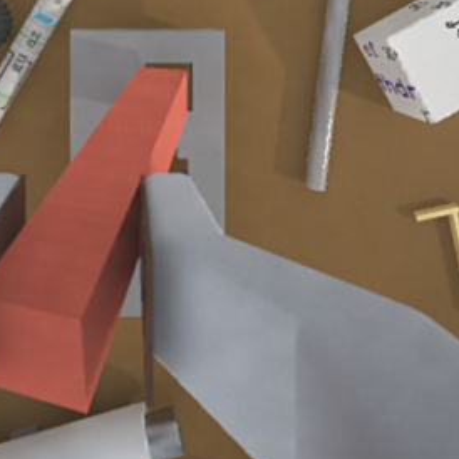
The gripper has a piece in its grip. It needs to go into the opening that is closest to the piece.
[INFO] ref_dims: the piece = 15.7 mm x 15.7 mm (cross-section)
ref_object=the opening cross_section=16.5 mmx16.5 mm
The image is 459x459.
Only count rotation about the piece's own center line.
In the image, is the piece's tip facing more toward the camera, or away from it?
Away

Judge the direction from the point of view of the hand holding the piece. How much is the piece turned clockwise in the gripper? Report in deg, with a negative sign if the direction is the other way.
-2
